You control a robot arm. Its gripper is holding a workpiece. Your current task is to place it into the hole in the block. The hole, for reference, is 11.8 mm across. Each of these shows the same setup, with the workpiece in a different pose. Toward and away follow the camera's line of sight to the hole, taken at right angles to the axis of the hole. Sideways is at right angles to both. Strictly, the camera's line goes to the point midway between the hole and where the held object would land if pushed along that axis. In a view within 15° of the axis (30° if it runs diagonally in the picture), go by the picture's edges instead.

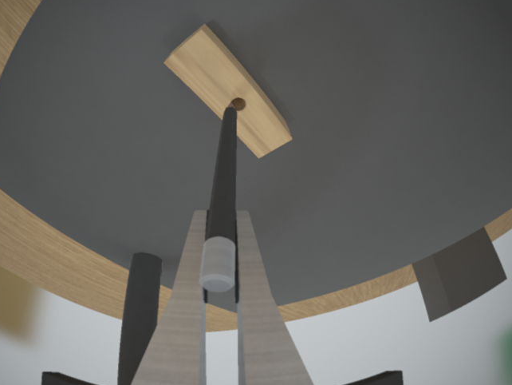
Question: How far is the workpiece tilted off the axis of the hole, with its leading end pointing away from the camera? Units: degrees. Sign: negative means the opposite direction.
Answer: 9
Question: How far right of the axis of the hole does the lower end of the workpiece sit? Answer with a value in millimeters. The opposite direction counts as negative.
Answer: -5.3
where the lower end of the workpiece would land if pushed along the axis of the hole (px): (231, 102)
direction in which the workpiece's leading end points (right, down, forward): [0.03, -0.64, 0.77]

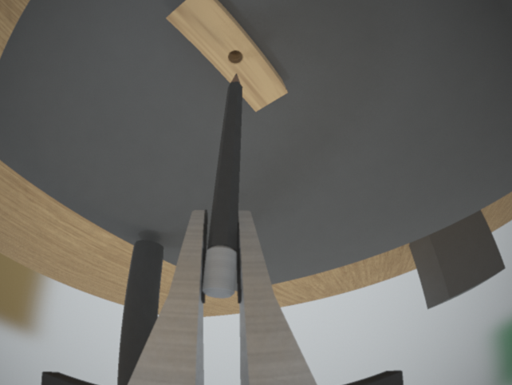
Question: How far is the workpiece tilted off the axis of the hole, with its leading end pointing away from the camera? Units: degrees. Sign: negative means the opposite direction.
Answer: 1
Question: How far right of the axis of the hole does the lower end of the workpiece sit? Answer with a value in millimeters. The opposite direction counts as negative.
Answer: -0.6
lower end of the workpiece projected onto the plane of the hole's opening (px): (235, 59)
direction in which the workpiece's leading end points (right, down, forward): [0.05, -0.78, 0.62]

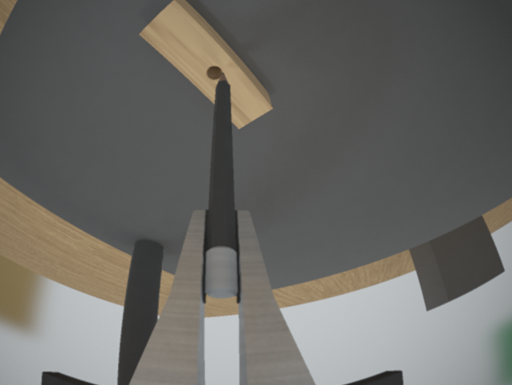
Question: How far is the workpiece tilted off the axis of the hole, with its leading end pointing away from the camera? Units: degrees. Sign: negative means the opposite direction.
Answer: 0
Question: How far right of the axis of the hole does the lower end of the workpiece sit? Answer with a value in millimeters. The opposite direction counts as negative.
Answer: 6.4
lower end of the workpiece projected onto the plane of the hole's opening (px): (223, 67)
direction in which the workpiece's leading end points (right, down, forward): [-0.02, -0.78, 0.62]

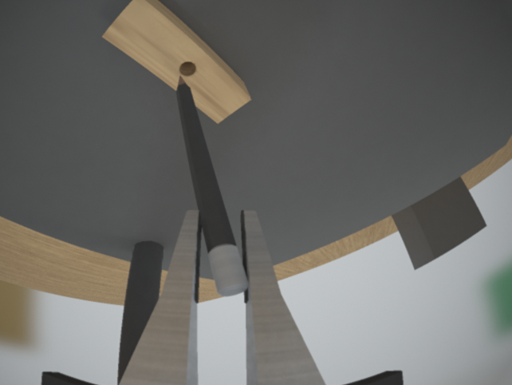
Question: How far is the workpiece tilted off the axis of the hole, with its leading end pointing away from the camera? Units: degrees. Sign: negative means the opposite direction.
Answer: 5
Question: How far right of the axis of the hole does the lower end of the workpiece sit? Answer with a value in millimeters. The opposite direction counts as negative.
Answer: -5.6
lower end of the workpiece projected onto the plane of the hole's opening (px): (180, 75)
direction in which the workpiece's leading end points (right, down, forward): [-0.25, -0.76, 0.60]

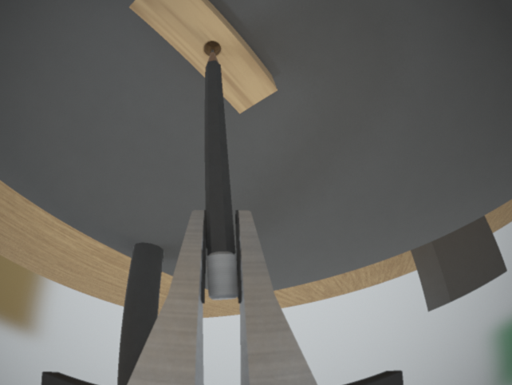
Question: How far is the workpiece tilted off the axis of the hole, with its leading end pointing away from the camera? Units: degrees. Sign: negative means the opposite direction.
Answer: -9
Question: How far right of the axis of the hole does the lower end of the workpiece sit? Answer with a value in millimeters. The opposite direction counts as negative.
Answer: 0.3
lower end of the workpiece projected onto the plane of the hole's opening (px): (212, 49)
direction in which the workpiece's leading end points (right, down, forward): [-0.07, -0.87, 0.48]

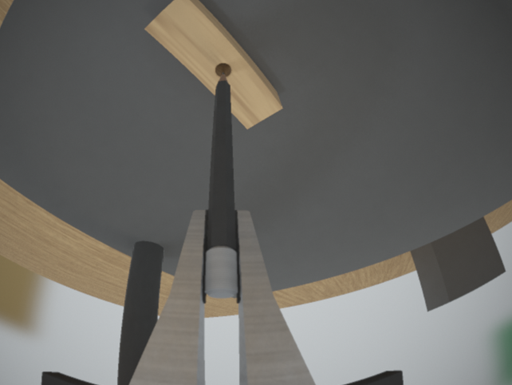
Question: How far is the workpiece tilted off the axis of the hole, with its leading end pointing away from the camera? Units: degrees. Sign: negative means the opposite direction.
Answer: 0
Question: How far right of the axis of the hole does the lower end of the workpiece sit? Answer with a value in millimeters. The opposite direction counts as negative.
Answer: 0.0
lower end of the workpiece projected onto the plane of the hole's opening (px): (223, 70)
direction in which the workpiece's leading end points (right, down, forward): [-0.02, -0.78, 0.62]

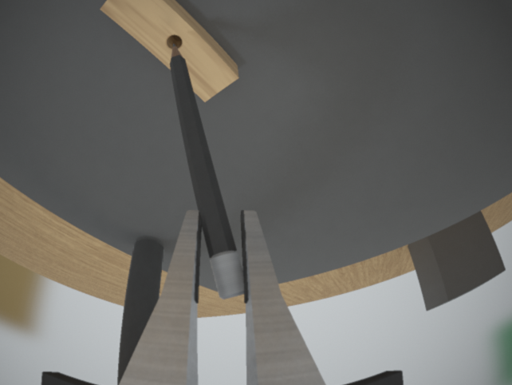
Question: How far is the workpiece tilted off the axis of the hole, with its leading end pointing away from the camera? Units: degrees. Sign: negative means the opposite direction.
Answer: -2
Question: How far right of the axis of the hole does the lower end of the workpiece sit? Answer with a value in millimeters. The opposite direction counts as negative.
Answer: 0.5
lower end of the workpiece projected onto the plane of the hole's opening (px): (179, 35)
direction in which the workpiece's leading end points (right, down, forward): [-0.26, -0.88, 0.40]

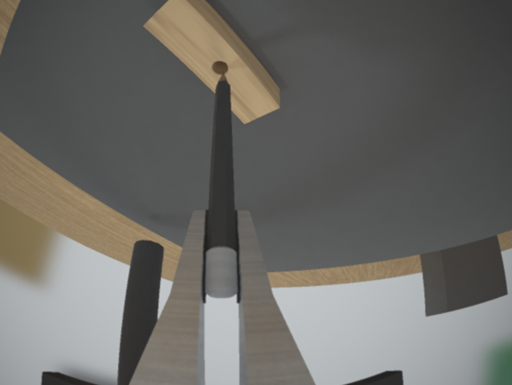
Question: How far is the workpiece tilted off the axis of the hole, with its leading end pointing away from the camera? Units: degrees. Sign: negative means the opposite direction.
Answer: 9
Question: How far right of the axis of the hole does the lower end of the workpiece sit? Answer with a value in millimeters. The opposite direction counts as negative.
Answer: 3.2
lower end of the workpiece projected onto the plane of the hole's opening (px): (224, 69)
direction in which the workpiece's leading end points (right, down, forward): [-0.02, -0.78, 0.62]
